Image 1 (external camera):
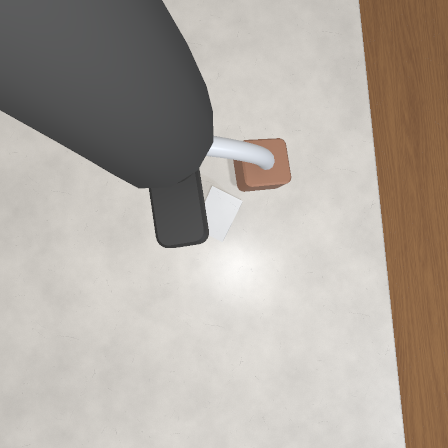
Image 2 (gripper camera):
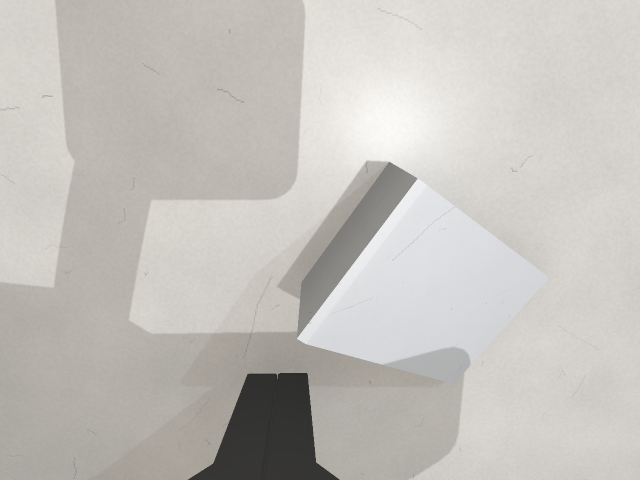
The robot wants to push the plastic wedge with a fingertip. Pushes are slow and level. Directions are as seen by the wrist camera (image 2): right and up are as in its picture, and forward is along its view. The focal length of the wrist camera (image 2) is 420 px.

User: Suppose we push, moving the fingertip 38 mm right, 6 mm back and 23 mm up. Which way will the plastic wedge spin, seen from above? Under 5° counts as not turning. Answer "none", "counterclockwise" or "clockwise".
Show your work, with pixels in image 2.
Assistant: The push goes from (278, 390) to (439, 302).
In image 2, it goes mostly right.
The center of mass is at (410, 278).
The push's line passes below the center of mass.
Pushing right, below the center of mass, turns it counterclockwise.
Answer: counterclockwise
